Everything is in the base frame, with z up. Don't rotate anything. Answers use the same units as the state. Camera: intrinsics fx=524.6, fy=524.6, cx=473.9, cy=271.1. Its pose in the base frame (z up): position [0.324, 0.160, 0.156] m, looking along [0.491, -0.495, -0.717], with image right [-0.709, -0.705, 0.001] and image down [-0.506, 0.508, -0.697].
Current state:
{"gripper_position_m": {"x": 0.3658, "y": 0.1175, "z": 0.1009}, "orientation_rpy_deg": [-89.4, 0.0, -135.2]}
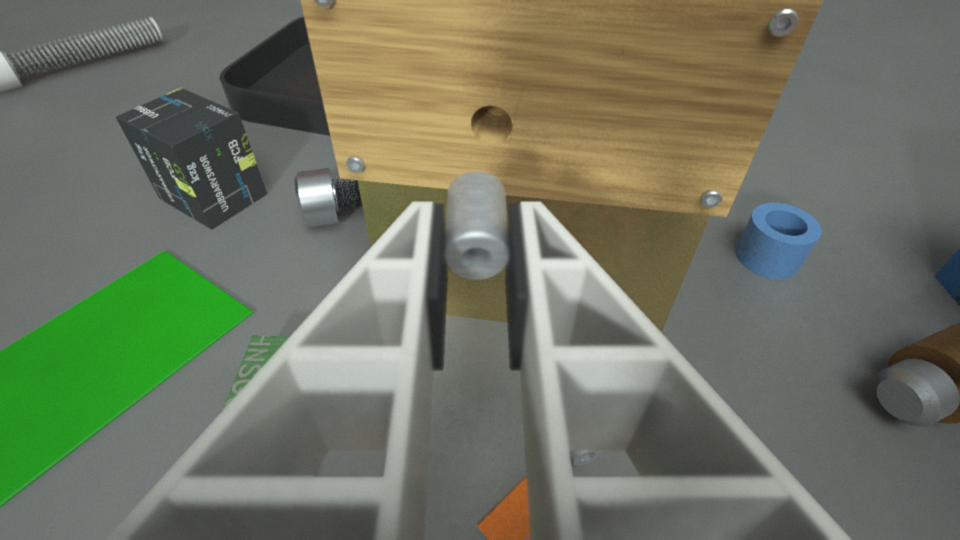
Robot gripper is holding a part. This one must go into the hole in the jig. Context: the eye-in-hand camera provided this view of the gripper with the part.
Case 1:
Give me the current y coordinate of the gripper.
0.1175
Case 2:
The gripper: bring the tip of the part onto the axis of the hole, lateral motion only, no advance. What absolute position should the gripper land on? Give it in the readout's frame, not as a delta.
{"x": 0.3681, "y": 0.1192, "z": 0.0903}
